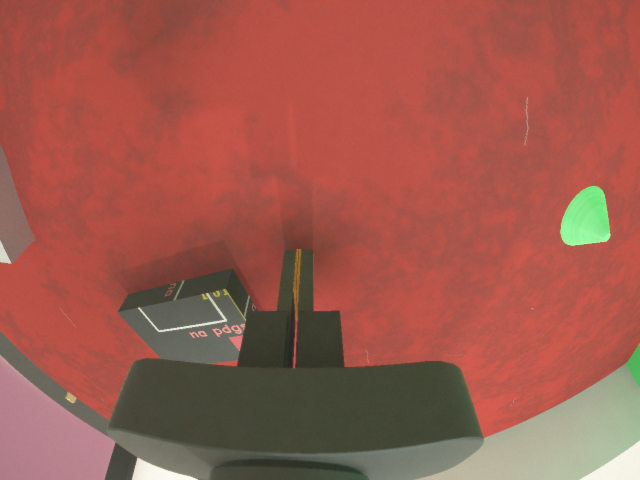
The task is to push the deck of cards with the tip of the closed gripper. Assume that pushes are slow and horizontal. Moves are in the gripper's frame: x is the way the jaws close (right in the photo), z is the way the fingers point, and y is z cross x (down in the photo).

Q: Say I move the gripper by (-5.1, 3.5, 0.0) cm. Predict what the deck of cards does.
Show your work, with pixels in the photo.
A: The push goes from (299, 263) to (224, 305).
In the photo, it goes mostly left.
The center of mass is at (194, 325). Projected to the push's height, it's at (196, 320).
The push's line passes through the center of mass.
Pushing left, through the center of mass, slides it with almost no turn.
Answer: It slides along with almost no turn.
